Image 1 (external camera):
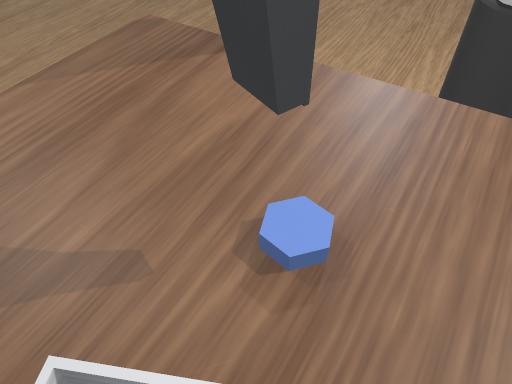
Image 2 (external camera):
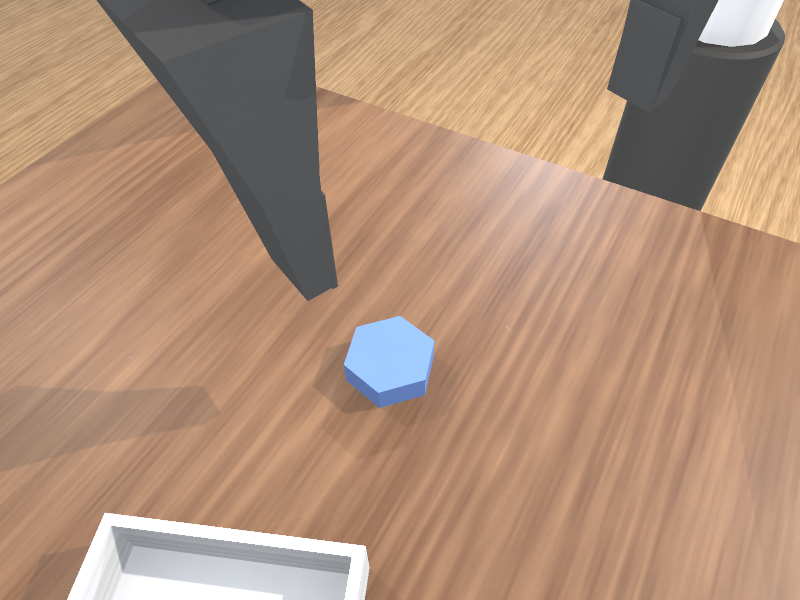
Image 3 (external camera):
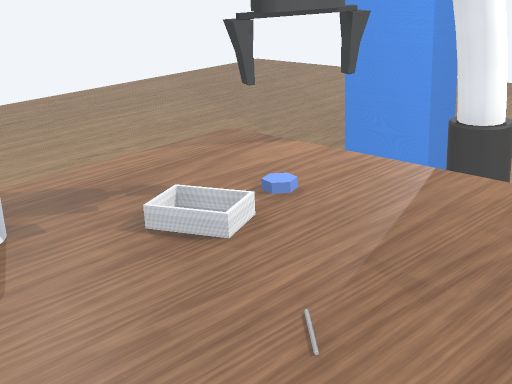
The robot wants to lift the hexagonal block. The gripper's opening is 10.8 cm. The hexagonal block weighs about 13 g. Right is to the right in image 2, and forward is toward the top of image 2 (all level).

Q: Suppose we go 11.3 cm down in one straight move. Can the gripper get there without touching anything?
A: Yes
